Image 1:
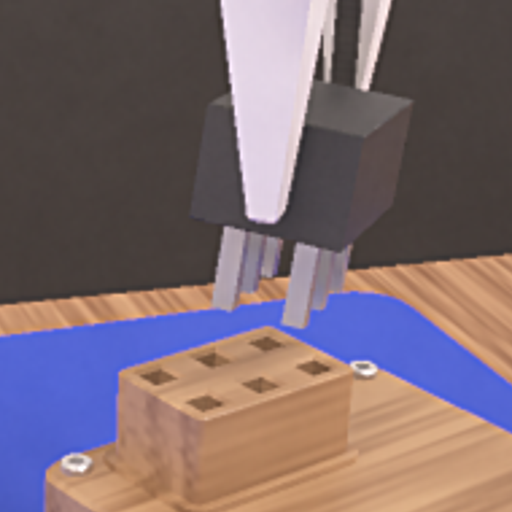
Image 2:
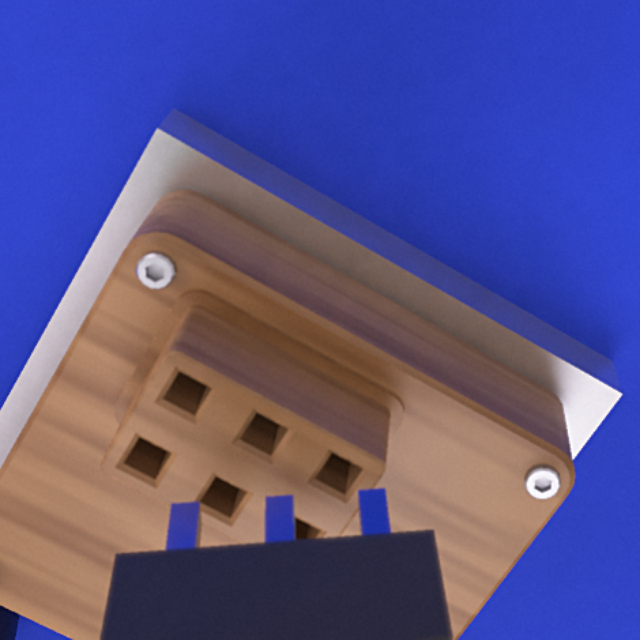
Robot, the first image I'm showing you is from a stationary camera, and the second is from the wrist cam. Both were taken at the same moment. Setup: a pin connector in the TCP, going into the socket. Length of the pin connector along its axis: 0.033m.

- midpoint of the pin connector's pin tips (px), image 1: x=279, y=297
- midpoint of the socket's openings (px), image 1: x=237, y=369
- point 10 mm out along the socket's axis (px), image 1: x=240, y=314
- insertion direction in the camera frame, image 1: [-0.02, 0.88, 0.48]
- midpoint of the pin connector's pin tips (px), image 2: x=282, y=543
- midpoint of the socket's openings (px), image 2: x=242, y=468
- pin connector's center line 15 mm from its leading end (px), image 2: x=282, y=623
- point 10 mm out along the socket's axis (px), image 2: x=230, y=508
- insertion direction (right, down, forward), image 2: [0.00, -0.36, 0.93]
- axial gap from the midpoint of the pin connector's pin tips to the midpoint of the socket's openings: 11.2 mm
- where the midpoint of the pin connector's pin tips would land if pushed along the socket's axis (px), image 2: x=292, y=496
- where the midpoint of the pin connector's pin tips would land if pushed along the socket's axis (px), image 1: x=274, y=358
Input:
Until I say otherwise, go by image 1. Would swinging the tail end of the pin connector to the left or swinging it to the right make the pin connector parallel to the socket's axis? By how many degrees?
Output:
left, 6 degrees
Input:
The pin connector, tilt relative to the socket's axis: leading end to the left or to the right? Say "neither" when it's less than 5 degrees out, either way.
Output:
left
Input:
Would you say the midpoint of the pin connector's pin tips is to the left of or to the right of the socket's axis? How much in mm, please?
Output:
right, 6.2 mm
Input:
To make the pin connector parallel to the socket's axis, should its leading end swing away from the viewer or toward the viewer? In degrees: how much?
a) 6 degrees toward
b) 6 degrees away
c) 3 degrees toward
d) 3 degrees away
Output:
b
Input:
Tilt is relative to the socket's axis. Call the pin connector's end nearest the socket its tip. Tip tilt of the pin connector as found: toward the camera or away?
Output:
As found, the tip is tilted 6° toward the camera.
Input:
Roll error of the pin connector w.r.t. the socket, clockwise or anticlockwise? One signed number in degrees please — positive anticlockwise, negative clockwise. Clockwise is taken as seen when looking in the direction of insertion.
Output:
32
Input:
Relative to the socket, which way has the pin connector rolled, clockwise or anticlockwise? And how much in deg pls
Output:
anticlockwise, 32 degrees
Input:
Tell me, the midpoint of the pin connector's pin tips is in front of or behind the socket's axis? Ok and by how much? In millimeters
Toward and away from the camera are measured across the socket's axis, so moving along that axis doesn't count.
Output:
behind, 5.4 mm
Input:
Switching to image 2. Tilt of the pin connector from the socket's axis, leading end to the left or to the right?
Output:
left
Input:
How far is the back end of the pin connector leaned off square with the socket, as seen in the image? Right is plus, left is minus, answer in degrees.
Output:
8°
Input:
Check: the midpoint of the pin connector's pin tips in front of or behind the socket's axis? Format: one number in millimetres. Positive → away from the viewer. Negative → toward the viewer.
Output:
2.6
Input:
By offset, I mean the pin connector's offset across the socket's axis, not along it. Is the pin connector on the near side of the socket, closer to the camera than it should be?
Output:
No
